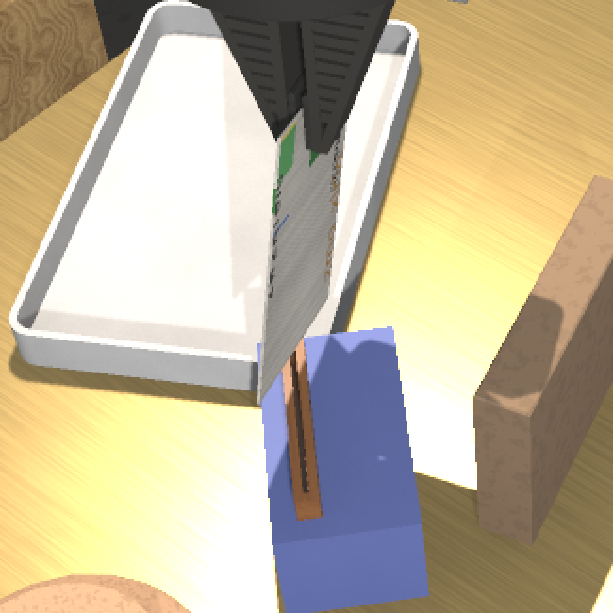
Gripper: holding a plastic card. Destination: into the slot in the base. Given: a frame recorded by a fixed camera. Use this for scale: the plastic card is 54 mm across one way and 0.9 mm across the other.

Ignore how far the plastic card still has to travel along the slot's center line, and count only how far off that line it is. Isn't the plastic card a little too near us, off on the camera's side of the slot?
No
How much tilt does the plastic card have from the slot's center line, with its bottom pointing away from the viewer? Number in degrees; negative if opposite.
-11
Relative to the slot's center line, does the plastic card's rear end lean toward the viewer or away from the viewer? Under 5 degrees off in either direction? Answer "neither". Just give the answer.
Away
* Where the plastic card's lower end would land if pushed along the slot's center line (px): x=297, y=368
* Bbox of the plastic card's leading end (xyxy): [258, 300, 326, 402]
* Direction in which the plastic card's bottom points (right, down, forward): [-0.13, 0.82, 0.56]
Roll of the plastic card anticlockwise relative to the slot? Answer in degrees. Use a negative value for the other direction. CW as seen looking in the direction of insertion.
-25
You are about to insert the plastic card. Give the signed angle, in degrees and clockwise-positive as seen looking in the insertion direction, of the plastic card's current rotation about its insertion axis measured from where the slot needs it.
+25°
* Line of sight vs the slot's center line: 38 degrees
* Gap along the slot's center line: 9 mm
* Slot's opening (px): x=298, y=413
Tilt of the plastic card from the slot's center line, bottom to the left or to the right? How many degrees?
Left, 11 degrees
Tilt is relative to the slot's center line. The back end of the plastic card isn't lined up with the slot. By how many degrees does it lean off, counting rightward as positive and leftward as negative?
+11°
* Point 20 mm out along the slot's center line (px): x=290, y=369
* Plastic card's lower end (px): x=293, y=349
